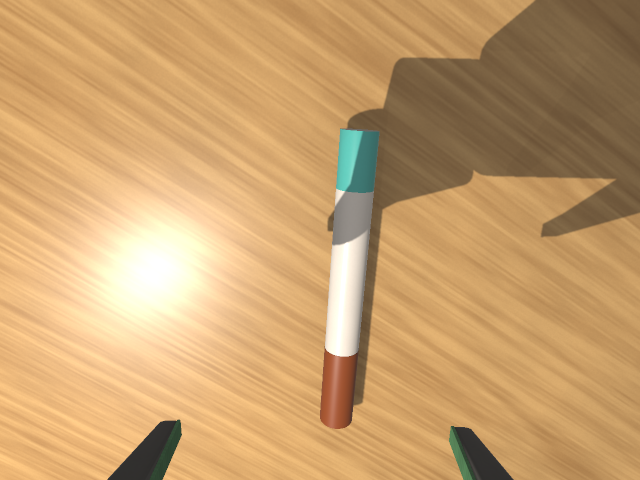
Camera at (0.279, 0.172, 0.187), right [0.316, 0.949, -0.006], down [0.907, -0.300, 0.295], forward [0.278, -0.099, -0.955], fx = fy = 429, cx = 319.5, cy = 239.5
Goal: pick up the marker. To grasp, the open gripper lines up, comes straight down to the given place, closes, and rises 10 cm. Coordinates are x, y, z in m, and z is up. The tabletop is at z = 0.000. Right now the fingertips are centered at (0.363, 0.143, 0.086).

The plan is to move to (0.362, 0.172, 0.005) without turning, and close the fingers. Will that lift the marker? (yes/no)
yes
